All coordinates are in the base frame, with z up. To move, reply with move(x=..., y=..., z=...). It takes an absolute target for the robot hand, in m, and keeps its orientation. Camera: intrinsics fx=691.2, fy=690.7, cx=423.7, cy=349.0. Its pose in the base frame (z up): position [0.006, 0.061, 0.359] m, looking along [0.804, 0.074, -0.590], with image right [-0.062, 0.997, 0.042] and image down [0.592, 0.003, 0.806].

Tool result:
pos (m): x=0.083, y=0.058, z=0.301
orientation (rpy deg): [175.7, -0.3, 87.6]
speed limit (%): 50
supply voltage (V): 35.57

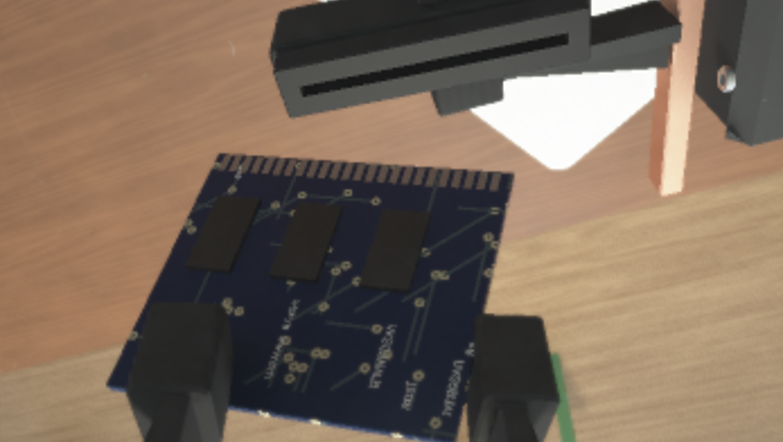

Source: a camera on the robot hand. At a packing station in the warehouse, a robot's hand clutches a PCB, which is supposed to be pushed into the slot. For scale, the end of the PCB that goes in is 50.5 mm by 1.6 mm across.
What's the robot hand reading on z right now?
0.301 m
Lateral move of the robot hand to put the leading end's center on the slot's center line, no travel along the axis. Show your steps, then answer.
Now at x=0.083, y=0.058, z=0.301
Move by x=-0.003, y=0.013, z=0.000
x: 0.083 - 0.003 = 0.080
y: 0.058 + 0.013 = 0.071
z: 0.301 + 0.000 = 0.301
So: move(x=0.080, y=0.071, z=0.301)
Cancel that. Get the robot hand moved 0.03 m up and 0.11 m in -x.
move(x=-0.027, y=0.058, z=0.331)
